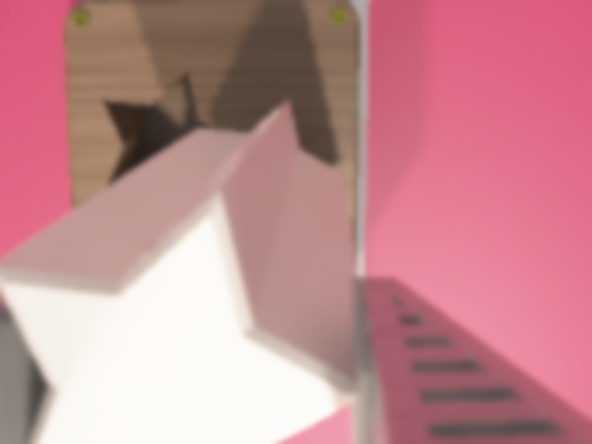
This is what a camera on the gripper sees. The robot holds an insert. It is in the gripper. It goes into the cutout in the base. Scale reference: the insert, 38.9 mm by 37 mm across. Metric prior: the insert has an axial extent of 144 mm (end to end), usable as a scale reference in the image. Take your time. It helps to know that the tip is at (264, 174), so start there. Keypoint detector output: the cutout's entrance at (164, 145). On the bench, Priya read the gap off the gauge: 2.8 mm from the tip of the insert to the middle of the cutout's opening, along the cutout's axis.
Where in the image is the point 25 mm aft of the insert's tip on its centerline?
(256, 190)

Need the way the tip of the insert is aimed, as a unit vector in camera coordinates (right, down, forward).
[0.01, -0.19, 0.98]

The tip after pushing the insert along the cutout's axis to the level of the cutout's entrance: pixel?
(264, 172)

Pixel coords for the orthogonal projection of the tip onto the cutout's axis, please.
(162, 147)

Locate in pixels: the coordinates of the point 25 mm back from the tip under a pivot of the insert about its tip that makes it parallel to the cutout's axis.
(256, 196)

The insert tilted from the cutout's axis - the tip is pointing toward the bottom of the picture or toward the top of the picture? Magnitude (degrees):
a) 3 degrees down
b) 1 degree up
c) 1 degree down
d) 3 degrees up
a

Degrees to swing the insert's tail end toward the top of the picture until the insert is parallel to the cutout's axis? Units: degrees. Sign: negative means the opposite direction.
-3

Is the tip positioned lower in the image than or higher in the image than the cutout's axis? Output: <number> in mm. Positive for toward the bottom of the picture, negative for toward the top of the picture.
7.3

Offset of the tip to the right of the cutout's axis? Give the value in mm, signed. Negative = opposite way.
26.2

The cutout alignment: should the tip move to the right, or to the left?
left

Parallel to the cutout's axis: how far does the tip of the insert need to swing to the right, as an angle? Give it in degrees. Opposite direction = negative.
0
